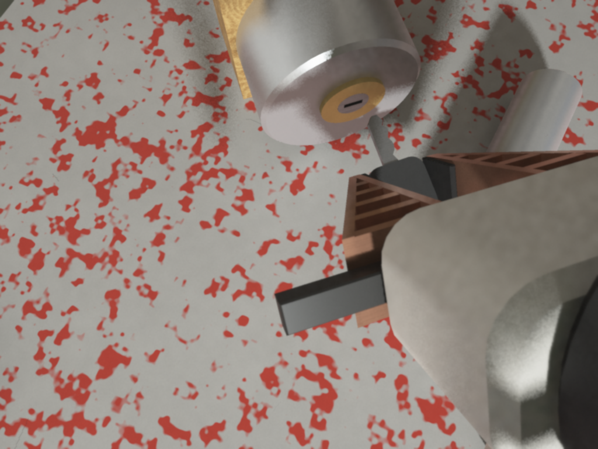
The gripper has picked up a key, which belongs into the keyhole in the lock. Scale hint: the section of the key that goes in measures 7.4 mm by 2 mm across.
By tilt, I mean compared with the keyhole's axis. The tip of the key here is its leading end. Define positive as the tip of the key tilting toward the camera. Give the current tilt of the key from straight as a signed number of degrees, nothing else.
10
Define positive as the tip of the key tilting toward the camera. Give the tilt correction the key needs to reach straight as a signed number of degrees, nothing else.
-10
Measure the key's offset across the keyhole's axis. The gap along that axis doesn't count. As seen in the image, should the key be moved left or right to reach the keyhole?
Left
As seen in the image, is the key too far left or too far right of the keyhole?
Too far right
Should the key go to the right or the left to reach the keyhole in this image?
The left
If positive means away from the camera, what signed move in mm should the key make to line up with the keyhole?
-4.6 mm
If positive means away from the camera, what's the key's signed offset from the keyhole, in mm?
+4.6 mm
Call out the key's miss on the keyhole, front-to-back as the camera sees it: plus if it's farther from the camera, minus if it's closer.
+4.6 mm
